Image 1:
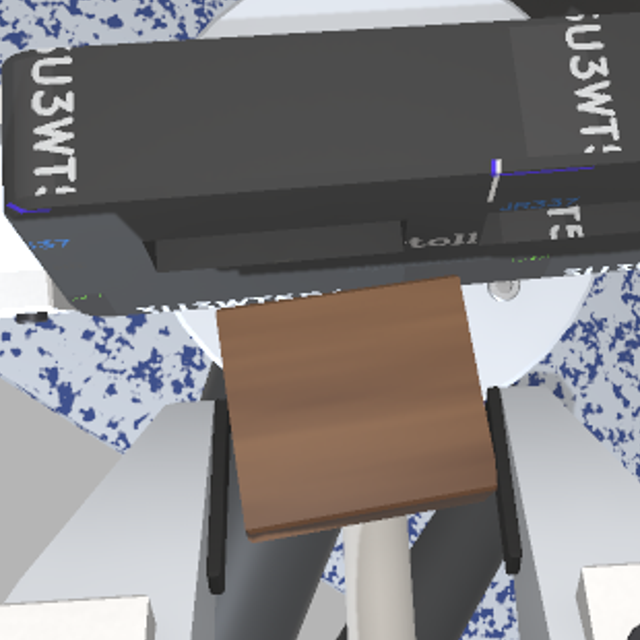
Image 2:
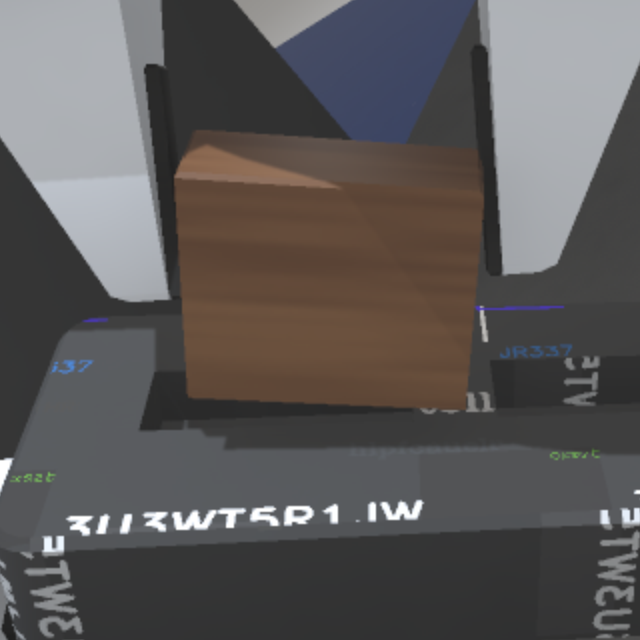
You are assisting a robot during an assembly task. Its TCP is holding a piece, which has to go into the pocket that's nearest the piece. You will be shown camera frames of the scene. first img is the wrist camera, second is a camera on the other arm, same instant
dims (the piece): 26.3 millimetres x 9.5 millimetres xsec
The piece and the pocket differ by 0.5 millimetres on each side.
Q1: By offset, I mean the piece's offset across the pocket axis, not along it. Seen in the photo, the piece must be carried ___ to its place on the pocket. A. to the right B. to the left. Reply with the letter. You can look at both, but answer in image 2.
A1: B
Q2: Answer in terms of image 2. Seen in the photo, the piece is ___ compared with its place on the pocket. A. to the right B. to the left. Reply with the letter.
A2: A
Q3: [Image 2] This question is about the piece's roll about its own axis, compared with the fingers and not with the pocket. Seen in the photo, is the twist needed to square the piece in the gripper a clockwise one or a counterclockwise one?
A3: It's a counterclockwise twist.
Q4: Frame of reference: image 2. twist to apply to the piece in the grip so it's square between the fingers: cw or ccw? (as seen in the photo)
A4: ccw
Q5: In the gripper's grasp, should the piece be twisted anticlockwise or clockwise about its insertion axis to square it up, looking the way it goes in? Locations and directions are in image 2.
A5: Anticlockwise
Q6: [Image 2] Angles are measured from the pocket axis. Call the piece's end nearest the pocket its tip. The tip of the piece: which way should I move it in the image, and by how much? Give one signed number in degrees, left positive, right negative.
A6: -4°
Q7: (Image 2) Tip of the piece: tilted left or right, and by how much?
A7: Left by 4°
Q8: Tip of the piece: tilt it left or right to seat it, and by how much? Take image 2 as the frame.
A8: Right by 4°
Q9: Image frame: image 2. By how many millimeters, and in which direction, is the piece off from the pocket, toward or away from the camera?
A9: 5.4 mm toward the camera
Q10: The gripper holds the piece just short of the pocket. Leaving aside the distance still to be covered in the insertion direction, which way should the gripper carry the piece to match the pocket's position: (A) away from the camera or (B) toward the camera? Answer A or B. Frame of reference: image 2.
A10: A
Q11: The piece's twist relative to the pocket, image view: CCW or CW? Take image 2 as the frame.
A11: CW
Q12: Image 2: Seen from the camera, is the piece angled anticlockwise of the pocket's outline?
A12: No
